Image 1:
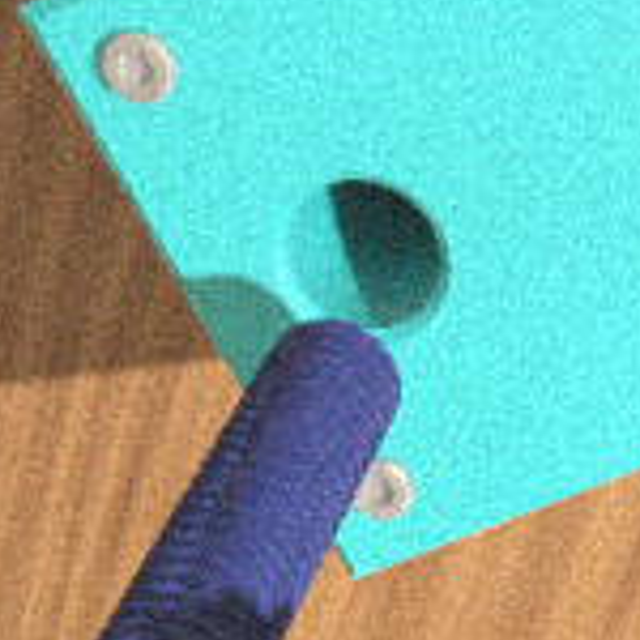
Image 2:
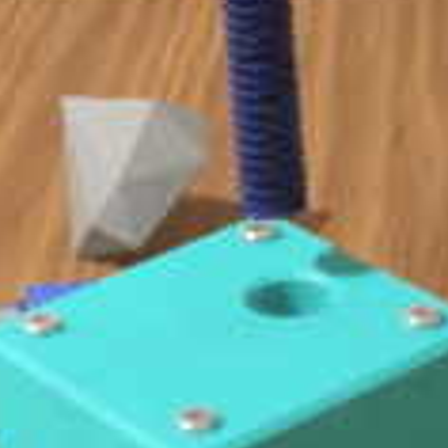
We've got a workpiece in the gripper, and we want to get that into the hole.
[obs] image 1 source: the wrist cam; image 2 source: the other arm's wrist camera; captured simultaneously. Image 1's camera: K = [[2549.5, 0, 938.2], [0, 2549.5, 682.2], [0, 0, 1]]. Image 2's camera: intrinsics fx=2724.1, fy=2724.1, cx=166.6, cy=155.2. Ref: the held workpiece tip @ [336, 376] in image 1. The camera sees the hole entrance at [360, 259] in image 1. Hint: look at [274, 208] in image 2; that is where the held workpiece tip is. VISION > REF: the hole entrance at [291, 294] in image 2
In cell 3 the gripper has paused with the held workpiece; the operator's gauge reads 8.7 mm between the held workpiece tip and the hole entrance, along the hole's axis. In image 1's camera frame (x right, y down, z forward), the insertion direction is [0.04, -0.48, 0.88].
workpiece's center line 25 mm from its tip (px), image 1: [209, 608]
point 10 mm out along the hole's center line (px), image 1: [318, 318]
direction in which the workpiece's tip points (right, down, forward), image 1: [0.06, -0.56, 0.83]
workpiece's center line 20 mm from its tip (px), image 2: [259, 36]
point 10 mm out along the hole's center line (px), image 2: [285, 213]
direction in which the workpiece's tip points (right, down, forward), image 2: [0.09, 0.94, 0.33]
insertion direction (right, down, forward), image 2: [0.09, 0.90, 0.43]
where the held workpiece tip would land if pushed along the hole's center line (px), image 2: [279, 278]
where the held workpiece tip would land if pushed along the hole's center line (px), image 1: [371, 322]
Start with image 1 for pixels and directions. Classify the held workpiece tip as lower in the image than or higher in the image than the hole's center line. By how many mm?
lower, 4.0 mm
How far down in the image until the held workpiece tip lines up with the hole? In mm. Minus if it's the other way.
-4.0
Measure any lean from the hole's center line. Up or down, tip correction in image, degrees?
Down 6°
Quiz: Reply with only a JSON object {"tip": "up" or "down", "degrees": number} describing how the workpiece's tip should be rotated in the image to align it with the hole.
{"tip": "down", "degrees": 6}
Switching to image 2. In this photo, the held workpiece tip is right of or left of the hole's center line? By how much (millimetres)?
left, 1.2 mm
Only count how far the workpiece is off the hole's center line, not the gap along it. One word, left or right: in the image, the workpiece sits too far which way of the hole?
left
